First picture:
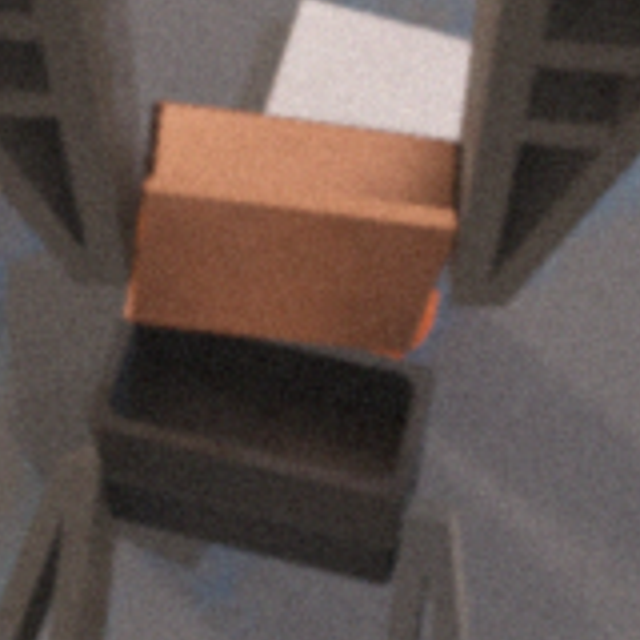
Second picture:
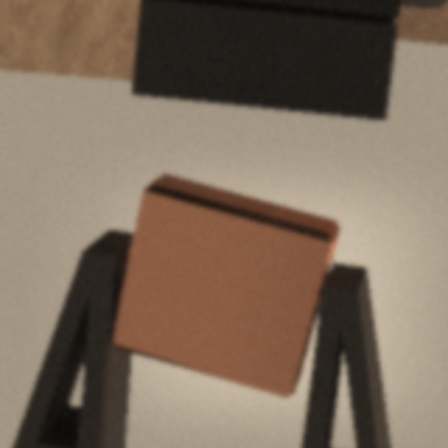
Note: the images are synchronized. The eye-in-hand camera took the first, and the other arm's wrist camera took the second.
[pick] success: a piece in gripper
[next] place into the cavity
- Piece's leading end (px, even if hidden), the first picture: (270, 300)
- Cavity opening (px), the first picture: (262, 395)
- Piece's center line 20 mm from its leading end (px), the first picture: (303, 173)
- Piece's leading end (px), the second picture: (244, 201)
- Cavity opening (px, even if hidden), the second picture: (258, 99)
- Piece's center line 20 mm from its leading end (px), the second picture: (209, 348)
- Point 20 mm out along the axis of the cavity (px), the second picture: (240, 259)
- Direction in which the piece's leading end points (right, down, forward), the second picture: [0.23, -0.94, -0.24]
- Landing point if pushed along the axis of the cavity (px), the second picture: (256, 96)
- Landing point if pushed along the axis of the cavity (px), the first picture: (271, 368)
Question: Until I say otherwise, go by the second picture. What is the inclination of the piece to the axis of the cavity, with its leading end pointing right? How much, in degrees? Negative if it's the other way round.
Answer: 7
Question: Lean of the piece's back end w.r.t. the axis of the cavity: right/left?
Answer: Left
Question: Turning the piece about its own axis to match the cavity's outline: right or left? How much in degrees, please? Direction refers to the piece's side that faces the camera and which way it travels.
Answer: Right, 11 degrees
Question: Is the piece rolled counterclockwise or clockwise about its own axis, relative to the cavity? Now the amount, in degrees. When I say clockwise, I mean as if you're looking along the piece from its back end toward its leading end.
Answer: Counterclockwise, 11 degrees
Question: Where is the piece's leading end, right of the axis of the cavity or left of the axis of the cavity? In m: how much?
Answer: Left, 0.0003 m
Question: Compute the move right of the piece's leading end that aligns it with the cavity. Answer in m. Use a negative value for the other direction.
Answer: 0.0003
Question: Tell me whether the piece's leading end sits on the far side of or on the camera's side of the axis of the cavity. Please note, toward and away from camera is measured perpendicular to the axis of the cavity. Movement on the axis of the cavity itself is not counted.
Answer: Far side
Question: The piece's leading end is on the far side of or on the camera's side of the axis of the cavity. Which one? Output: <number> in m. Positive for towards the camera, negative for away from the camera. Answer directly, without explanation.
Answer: -0.0028
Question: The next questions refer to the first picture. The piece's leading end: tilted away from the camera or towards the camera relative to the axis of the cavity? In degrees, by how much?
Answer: Towards, 1 degree
